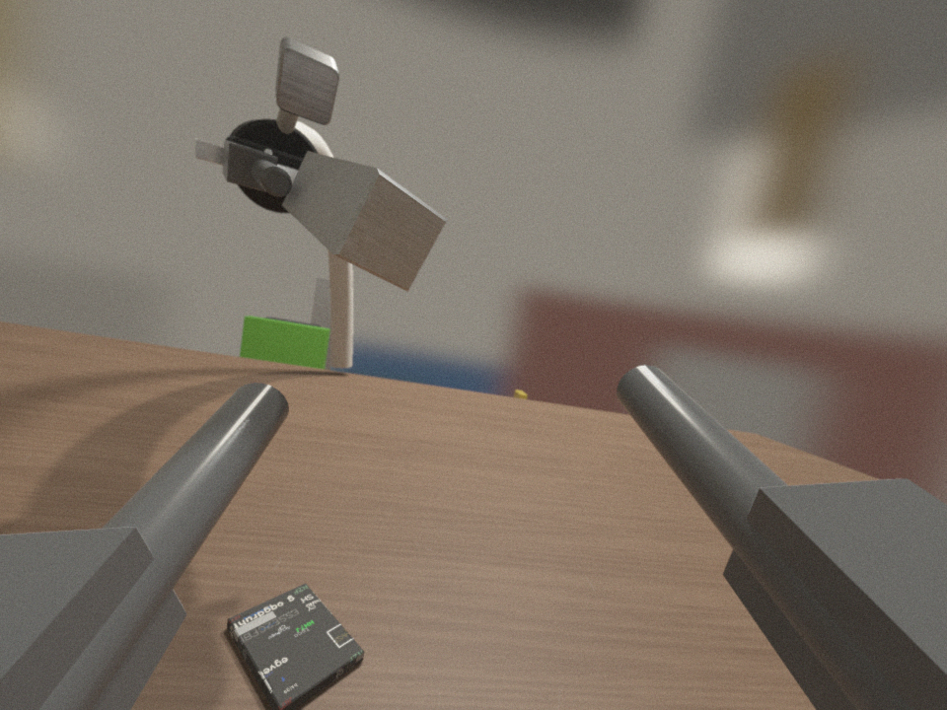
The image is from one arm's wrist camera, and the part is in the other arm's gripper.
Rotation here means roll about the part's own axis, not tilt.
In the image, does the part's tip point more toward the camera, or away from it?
Toward

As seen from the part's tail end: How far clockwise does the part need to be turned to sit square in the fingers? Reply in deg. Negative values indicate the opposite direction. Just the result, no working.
17

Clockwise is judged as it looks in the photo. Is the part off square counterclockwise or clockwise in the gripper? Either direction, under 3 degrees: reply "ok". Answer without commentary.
Clockwise

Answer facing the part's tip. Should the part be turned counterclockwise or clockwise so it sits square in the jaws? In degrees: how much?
Counterclockwise, 17 degrees
